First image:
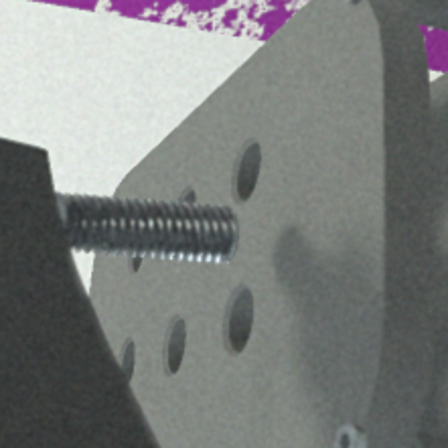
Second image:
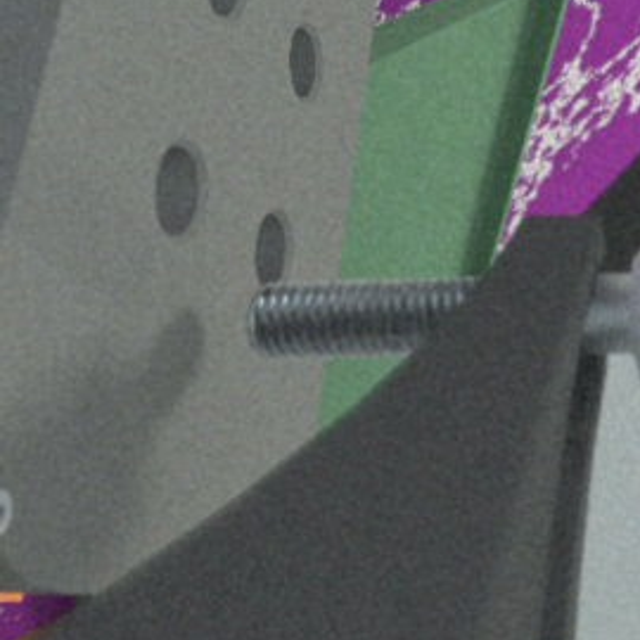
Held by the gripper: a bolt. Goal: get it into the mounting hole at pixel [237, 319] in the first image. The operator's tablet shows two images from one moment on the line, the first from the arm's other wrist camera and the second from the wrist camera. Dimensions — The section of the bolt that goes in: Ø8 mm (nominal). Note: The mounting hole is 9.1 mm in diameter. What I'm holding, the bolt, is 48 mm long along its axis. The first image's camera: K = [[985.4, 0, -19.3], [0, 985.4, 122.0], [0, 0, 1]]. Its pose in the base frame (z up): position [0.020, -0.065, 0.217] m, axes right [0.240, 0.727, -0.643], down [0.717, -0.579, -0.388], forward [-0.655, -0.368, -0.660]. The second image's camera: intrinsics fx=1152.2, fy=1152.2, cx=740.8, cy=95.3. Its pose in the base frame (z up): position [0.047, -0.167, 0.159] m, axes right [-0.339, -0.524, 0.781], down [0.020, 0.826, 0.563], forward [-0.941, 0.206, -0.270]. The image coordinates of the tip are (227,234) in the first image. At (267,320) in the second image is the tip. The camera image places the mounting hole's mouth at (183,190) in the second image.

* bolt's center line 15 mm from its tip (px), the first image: (121,226)
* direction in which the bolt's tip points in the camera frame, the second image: [-0.99, 0.05, 0.16]
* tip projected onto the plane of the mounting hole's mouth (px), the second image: (200,320)
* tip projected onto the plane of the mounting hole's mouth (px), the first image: (276,245)
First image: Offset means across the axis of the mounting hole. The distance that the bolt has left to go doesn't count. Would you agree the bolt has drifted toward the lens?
Yes
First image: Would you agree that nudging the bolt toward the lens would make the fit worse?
Yes
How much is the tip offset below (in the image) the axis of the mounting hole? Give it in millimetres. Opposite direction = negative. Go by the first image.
-11.2
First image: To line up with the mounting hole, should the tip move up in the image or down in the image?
down
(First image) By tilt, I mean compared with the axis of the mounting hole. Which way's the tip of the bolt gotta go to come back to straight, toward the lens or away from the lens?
Toward
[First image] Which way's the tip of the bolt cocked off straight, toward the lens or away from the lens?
Away
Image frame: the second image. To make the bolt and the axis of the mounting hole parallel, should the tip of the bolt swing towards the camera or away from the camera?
towards
